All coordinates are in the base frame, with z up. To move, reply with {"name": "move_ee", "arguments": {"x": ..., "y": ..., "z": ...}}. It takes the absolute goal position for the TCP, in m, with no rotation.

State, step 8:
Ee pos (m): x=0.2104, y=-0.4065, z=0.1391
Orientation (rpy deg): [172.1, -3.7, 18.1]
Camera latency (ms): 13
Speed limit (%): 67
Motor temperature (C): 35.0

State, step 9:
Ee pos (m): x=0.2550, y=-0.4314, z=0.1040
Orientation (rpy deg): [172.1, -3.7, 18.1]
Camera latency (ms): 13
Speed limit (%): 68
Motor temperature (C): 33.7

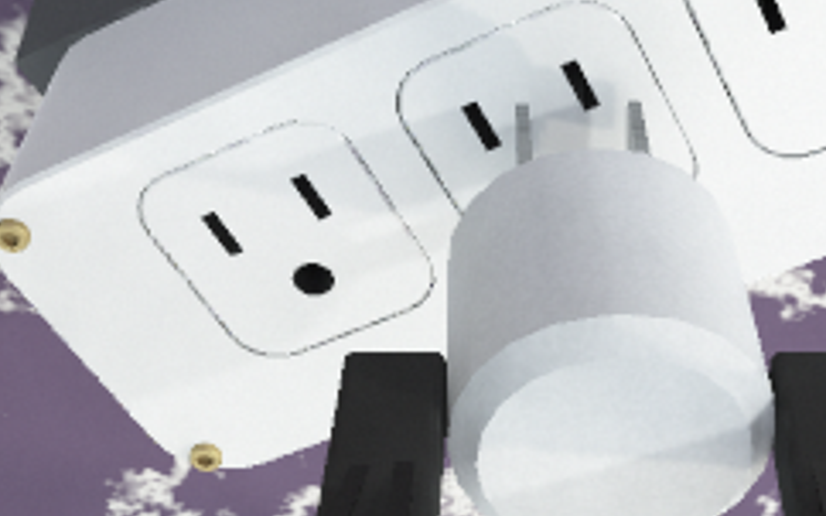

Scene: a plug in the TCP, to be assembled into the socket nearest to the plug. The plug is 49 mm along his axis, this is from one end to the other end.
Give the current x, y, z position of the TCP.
x=0.2550, y=-0.4314, z=0.1040
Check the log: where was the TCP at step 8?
x=0.2104, y=-0.4065, z=0.1391
